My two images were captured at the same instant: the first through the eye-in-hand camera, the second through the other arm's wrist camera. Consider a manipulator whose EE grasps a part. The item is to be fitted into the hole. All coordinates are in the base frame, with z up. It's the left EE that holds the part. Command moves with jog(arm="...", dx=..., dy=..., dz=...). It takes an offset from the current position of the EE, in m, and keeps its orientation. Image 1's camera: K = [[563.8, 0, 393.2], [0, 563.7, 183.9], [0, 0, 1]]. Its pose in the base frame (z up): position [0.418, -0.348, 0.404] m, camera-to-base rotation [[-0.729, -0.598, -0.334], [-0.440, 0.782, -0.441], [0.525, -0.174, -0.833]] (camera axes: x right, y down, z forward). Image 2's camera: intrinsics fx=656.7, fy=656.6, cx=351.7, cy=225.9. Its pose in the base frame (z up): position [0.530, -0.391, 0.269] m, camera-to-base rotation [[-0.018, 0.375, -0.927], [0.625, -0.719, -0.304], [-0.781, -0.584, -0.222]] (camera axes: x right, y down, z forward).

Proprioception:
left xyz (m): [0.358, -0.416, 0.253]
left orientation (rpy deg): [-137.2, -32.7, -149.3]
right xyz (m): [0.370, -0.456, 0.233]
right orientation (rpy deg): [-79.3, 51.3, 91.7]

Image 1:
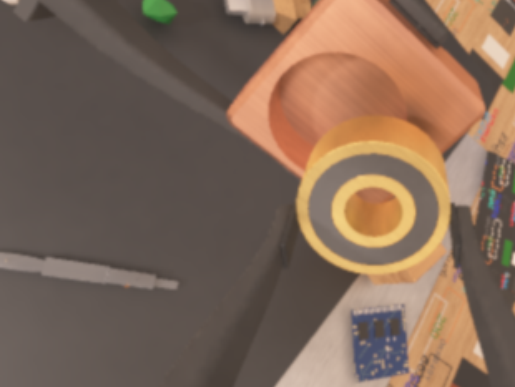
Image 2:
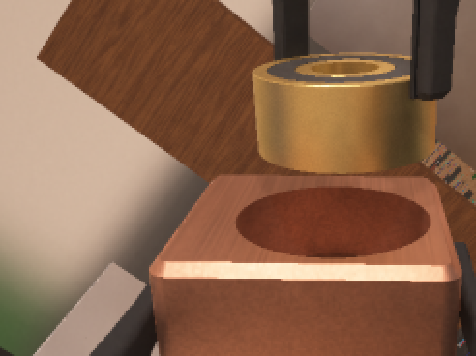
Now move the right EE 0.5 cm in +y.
jog(arm="right", dx=0.000, dy=0.005, dz=0.000)
